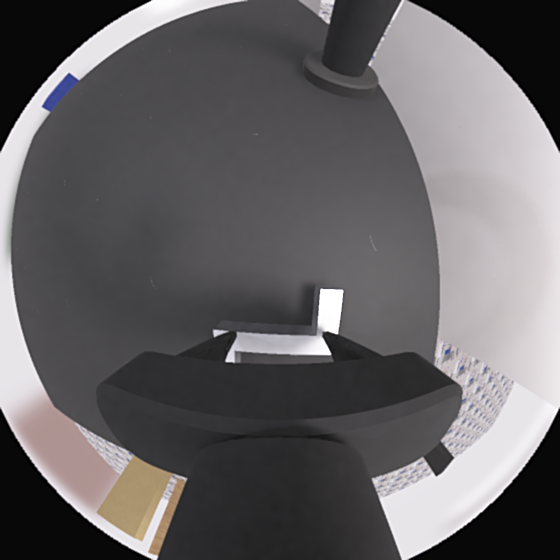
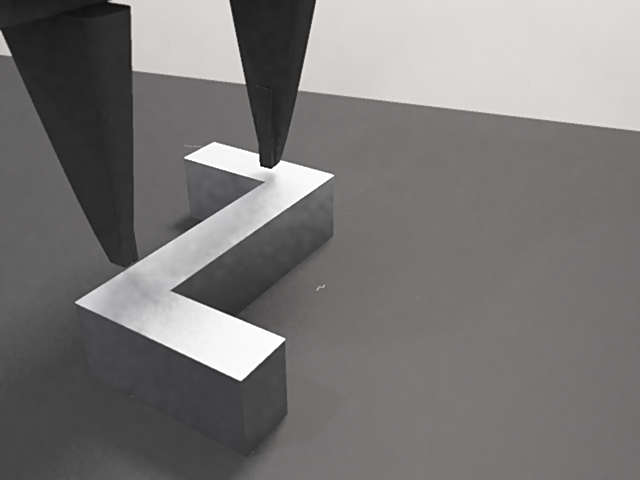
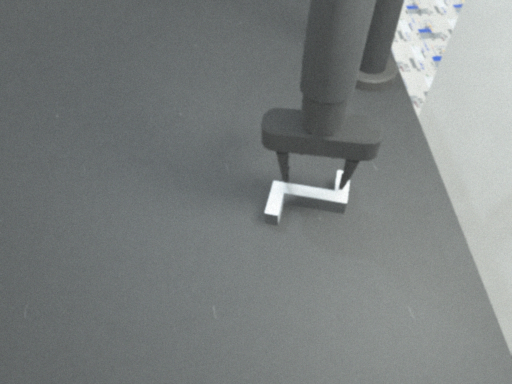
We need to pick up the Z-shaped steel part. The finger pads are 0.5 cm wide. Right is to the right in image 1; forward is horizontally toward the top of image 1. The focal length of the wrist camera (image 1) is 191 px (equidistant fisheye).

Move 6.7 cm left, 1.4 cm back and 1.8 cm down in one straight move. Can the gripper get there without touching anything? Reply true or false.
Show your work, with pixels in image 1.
Path of the gripper's tip: (279, 335) to (202, 338)
Height above the table: 2.6 cm to 0.8 cm
After 1.2 cm, a finger hits the Z-shaped steel part at (306, 335).
Answer: false

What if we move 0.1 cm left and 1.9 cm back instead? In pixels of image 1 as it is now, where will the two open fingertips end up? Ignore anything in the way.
(237, 356) and (318, 357)

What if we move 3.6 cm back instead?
(240, 374) and (318, 374)

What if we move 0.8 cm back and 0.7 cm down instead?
(239, 339) and (319, 339)

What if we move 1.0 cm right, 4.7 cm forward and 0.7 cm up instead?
(247, 269) and (342, 269)

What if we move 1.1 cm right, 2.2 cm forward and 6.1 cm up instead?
(228, 343) and (379, 339)
